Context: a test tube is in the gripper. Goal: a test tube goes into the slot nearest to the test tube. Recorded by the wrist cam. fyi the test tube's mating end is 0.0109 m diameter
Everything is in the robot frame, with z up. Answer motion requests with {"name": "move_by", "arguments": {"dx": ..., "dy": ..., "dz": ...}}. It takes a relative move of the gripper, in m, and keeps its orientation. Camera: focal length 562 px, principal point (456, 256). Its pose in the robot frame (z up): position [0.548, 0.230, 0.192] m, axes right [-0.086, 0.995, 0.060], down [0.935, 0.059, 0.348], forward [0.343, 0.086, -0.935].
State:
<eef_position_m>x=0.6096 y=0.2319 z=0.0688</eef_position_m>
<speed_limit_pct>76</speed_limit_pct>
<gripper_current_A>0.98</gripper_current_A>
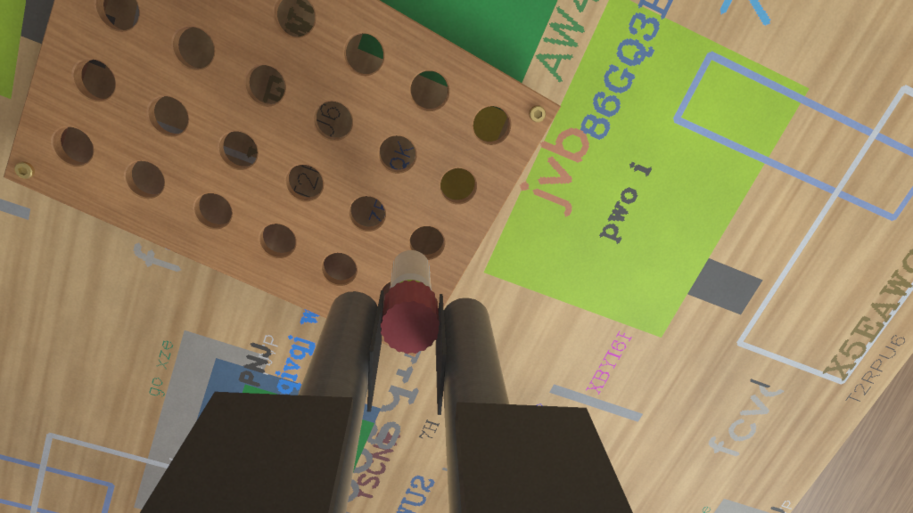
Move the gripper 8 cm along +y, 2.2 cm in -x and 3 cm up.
{"name": "move_by", "arguments": {"dx": -0.0220, "dy": 0.0800, "dz": 0.0300}}
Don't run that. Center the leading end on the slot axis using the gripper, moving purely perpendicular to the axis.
{"name": "move_by", "arguments": {"dx": -0.0002, "dy": 0.0049, "dz": 0.0000}}
